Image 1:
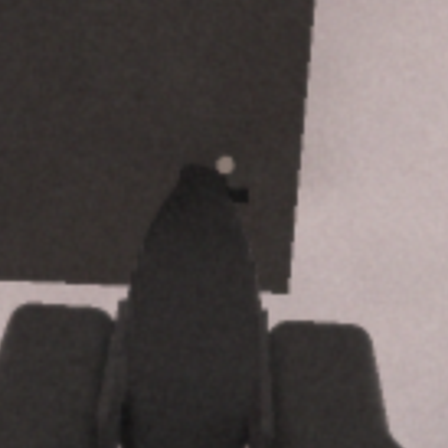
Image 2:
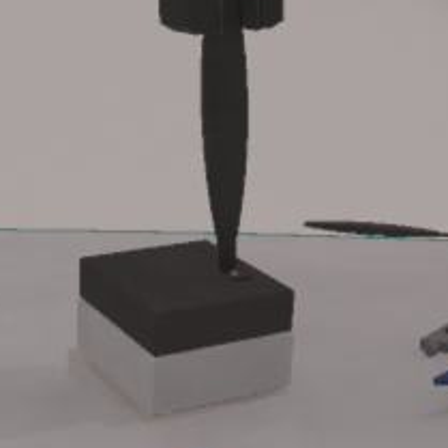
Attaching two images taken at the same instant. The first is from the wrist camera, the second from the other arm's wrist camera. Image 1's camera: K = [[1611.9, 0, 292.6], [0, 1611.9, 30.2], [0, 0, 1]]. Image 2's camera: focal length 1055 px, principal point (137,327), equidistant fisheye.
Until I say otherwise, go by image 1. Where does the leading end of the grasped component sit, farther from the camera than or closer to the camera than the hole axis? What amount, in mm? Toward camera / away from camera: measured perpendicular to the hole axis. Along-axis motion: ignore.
Closer, 3.7 mm
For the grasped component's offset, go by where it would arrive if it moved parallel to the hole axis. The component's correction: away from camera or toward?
Away from the camera.
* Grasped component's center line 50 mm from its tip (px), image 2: (224,86)
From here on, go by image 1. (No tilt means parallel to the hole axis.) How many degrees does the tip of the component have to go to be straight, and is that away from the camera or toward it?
2°, toward the camera
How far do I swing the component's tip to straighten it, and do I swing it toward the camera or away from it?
2°, toward the camera
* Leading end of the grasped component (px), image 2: (227,272)
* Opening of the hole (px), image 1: (222,194)
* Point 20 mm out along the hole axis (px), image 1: (230,259)
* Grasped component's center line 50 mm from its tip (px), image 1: (190,343)
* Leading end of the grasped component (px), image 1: (203,168)
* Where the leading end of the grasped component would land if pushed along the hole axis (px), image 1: (203,166)
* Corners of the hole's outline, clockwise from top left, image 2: (230,279), (249,276), (252,278), (233,281)
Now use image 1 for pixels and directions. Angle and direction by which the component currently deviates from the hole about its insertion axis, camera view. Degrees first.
9° clockwise
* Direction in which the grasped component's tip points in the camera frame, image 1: [-0.03, -0.21, 0.98]
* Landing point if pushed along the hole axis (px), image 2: (227,276)
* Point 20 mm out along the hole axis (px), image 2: (245,206)
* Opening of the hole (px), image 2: (241,278)
